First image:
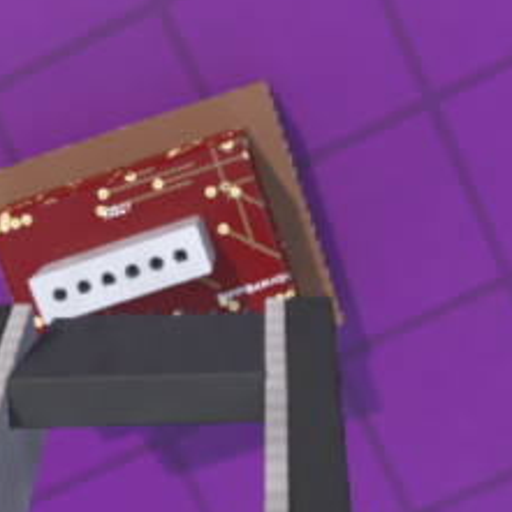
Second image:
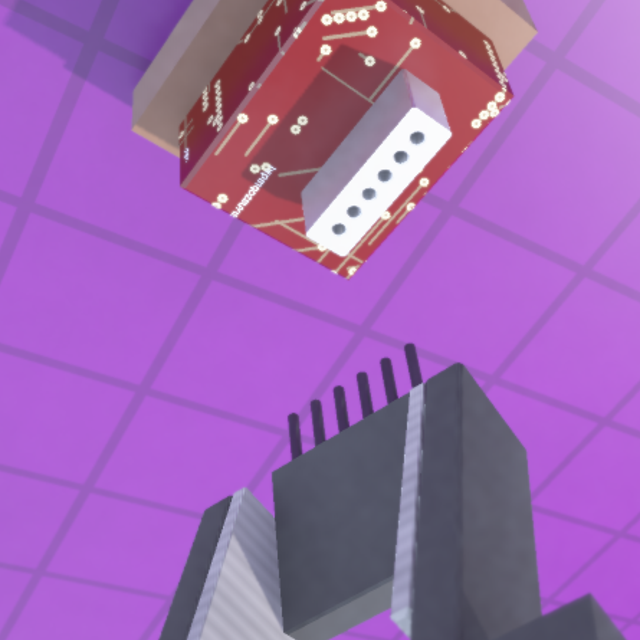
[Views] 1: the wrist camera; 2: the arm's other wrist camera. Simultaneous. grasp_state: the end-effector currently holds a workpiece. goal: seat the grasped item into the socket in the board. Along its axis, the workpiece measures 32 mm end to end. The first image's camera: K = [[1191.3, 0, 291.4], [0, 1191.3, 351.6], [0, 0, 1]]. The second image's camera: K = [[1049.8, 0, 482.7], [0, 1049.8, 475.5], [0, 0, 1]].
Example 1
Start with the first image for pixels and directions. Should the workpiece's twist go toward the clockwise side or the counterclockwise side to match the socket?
counterclockwise
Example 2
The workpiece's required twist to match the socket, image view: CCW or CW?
CCW
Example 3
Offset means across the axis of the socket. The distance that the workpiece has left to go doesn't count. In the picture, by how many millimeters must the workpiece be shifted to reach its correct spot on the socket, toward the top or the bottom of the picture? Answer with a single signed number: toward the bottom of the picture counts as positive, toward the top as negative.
+2 mm
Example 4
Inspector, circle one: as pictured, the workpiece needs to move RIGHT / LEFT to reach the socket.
Left
